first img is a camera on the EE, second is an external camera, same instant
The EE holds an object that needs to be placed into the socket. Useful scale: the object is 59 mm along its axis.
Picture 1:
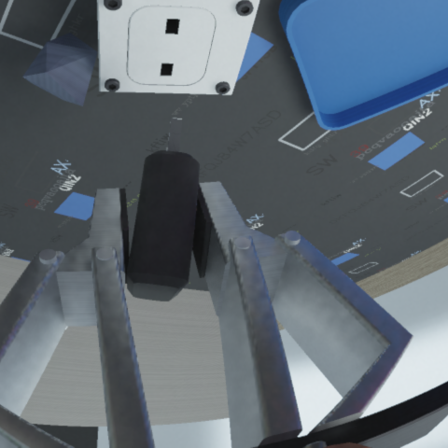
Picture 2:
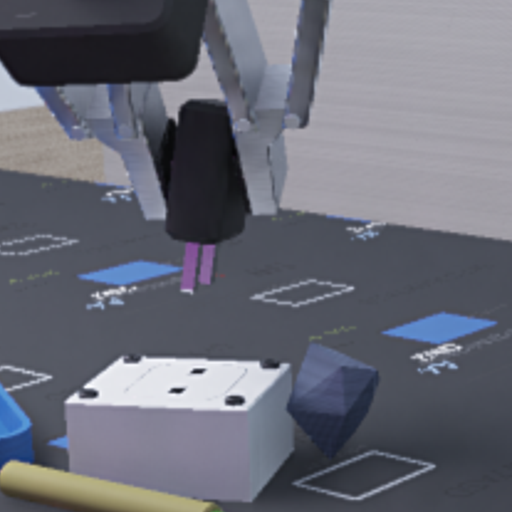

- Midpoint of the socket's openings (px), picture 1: (169, 49)
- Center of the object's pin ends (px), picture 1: (173, 137)
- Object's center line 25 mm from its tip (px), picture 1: (166, 197)
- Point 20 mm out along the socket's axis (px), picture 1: (173, 86)
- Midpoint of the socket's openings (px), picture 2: (187, 380)
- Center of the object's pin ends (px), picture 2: (197, 287)
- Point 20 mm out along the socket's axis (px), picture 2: (184, 319)
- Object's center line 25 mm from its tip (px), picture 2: (207, 210)
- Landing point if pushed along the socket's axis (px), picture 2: (201, 362)
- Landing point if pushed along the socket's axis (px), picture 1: (169, 89)

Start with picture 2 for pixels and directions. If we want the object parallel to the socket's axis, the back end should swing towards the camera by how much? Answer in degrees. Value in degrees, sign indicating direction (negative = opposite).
5

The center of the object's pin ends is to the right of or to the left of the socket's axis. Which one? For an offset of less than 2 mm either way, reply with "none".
Right

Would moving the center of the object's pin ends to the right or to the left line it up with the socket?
Left

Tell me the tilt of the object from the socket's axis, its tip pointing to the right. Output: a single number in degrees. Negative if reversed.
-10

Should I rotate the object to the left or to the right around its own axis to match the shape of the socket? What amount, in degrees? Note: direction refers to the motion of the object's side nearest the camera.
2° left

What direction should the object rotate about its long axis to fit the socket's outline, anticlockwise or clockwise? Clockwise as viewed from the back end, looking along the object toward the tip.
Clockwise

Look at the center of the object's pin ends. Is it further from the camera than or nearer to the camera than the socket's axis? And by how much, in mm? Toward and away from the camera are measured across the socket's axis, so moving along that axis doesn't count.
22 mm further

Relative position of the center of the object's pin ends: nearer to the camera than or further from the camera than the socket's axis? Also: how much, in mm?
22 mm further

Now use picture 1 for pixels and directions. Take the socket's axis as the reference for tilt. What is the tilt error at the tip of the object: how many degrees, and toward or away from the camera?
6° toward the camera

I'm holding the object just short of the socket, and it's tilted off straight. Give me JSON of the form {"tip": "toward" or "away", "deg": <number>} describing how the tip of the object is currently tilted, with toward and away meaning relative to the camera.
{"tip": "toward", "deg": 6}
